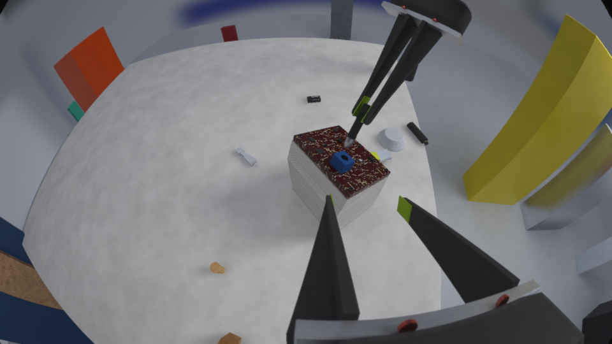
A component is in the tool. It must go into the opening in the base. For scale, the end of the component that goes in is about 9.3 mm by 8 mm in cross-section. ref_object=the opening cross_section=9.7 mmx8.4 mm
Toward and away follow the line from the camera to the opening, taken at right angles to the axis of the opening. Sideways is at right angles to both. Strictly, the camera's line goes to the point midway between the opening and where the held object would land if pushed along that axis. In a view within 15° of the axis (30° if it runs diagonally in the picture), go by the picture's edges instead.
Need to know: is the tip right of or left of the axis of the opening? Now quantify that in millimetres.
Left, 4.1 mm

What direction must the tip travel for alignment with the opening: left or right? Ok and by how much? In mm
Right, 4.1 mm

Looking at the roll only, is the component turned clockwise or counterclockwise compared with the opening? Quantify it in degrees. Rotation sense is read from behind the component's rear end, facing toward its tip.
Unclear from this view: somewhere between 2° counterclockwise and 51° counterclockwise. I'd look again from closer, or from another side.

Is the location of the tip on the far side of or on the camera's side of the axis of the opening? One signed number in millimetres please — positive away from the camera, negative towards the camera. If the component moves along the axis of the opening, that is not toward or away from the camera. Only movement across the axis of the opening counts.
-2.6

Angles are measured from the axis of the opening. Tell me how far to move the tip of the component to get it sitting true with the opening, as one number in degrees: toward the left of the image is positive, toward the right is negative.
-3°

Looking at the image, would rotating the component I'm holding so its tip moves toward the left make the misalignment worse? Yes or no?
Yes

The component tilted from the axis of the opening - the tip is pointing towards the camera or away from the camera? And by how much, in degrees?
Towards, 8°
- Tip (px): (345,146)
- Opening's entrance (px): (344,157)
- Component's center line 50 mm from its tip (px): (367,107)
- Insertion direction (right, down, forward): [-0.24, 0.67, 0.71]
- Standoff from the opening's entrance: 15.8 mm
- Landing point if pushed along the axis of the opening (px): (340,157)
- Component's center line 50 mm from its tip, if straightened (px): (363,108)
